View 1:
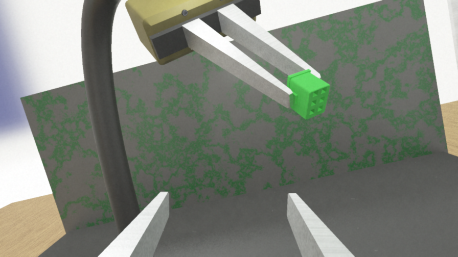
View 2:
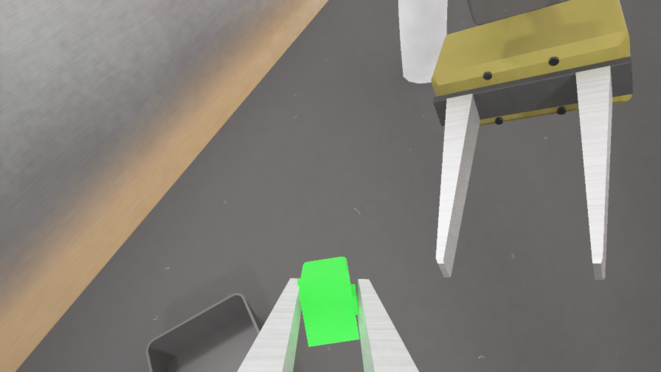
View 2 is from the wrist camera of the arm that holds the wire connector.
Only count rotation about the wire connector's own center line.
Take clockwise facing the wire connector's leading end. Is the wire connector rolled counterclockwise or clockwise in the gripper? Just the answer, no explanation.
Clockwise
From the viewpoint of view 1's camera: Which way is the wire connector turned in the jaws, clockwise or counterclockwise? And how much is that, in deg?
Clockwise, 9.8°
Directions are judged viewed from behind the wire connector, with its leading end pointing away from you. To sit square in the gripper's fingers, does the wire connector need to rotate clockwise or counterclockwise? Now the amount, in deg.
Clockwise, 9.8°
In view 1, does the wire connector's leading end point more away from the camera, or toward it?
Toward
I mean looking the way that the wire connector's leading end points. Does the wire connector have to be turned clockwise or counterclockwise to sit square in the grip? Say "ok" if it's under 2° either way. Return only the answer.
Clockwise
